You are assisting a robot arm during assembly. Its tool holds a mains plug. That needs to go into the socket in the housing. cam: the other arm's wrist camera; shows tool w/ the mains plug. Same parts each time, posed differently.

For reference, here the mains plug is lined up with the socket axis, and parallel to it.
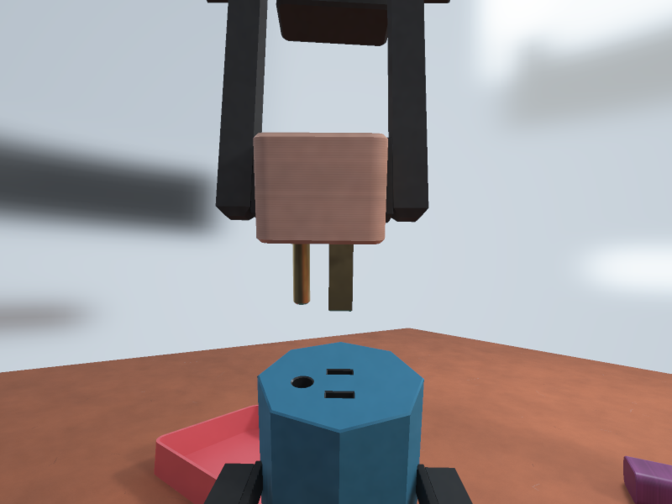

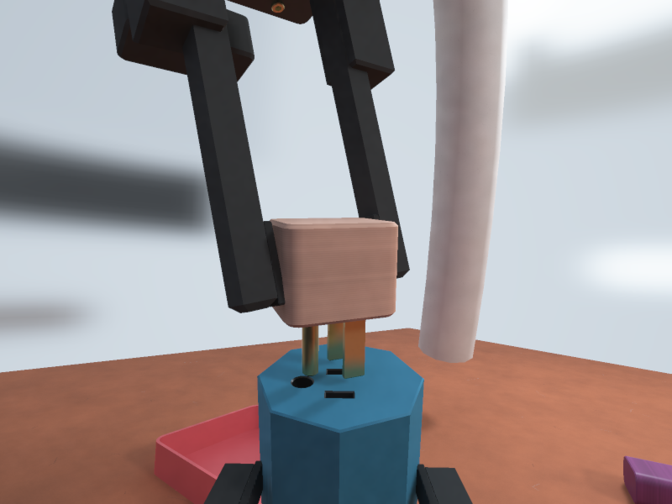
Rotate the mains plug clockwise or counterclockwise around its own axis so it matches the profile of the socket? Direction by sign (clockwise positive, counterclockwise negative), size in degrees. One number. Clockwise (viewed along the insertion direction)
22

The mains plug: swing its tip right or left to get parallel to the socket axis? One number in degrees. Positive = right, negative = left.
0

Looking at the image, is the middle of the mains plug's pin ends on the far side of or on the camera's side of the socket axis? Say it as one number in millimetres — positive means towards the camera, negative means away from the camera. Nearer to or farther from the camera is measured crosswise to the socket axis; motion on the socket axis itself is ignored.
-2.0

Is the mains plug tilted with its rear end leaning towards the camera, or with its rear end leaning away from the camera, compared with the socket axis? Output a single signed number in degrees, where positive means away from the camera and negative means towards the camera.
2

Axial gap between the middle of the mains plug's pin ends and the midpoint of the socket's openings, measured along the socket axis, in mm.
2.8 mm

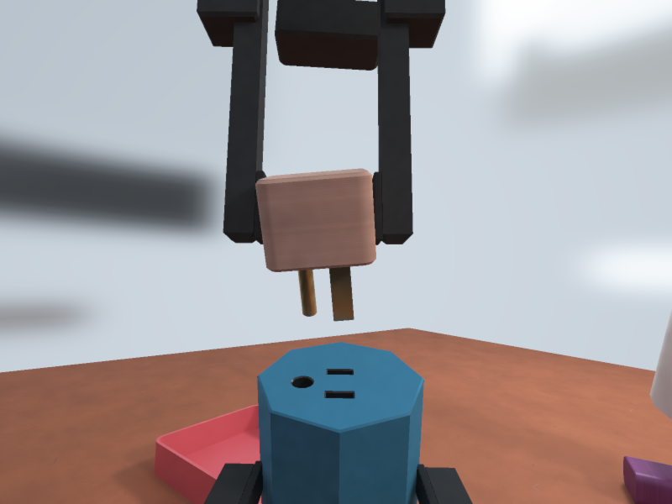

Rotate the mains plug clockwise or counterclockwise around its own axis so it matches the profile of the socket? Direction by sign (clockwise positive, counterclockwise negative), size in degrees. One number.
1

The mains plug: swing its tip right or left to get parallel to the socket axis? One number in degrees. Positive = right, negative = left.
-5

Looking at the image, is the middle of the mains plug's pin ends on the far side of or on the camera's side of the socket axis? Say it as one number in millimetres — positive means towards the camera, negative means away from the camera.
-14.8

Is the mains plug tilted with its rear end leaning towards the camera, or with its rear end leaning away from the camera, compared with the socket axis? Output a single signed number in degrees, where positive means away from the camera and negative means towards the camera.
-4

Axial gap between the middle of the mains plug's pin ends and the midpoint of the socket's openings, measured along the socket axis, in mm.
16.1 mm

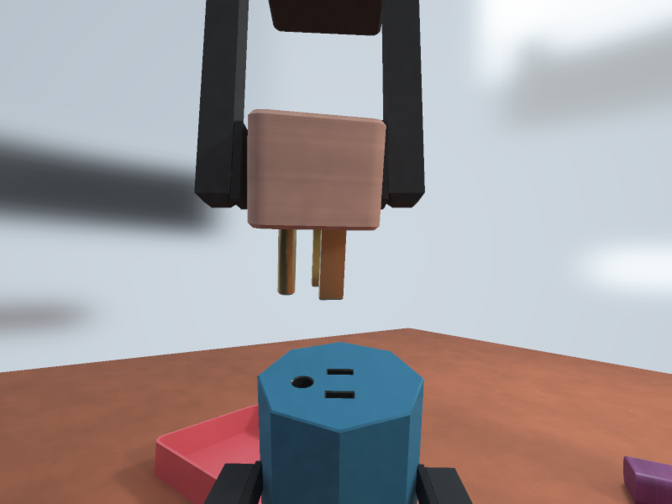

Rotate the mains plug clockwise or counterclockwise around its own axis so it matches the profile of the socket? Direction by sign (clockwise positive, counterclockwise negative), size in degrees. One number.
13

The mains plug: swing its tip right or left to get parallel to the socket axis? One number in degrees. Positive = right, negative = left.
2

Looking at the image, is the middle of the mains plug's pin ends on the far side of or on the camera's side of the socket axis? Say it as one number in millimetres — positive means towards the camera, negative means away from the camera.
2.4

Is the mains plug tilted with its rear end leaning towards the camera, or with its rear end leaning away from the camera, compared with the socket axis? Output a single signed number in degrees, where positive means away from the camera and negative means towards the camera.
0

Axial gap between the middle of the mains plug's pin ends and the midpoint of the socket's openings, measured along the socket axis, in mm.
28.1 mm

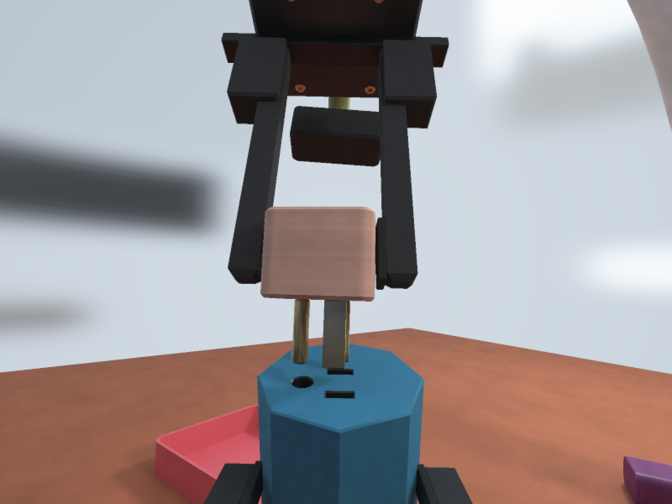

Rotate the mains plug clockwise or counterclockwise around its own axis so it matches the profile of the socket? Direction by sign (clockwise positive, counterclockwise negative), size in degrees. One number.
-6

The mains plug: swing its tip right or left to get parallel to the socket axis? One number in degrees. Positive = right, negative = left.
2

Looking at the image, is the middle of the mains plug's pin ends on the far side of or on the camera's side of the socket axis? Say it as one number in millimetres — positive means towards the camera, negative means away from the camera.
-1.6

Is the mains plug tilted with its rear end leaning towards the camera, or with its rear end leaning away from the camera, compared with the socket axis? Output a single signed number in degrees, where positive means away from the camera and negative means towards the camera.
18

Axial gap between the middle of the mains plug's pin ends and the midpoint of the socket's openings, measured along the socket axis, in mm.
5.0 mm

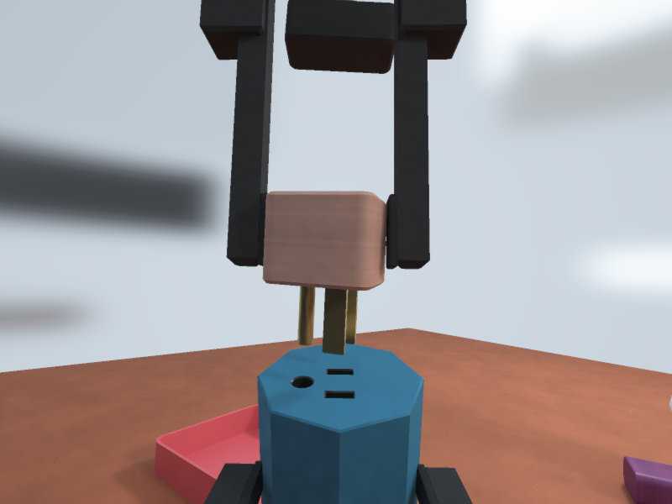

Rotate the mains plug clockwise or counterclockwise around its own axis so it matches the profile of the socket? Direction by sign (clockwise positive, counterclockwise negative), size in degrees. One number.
-16

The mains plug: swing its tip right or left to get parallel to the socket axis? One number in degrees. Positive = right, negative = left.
2

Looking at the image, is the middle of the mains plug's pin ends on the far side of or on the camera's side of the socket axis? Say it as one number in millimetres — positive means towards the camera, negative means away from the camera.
-4.0

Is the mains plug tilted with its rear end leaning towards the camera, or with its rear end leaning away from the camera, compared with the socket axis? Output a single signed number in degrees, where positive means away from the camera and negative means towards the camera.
10

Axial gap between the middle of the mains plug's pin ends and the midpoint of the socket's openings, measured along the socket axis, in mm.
9.5 mm

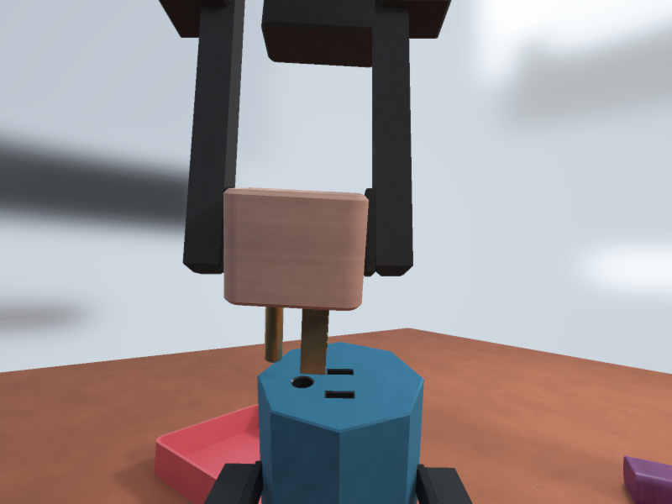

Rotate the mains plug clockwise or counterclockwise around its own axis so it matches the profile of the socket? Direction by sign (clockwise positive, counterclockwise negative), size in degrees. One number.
0

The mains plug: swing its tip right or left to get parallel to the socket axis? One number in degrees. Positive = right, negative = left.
2

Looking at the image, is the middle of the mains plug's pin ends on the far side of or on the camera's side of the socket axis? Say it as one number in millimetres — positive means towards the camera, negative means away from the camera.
8.2

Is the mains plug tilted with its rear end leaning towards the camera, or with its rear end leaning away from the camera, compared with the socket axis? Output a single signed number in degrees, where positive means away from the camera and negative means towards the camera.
0

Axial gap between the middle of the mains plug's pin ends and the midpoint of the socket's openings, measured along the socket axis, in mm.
11.2 mm
